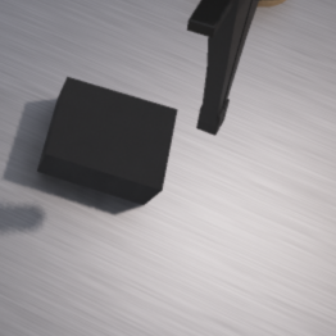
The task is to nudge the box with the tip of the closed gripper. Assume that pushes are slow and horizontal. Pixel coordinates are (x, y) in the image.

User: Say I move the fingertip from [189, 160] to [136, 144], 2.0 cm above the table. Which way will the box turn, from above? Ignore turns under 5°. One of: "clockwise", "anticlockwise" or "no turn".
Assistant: no turn
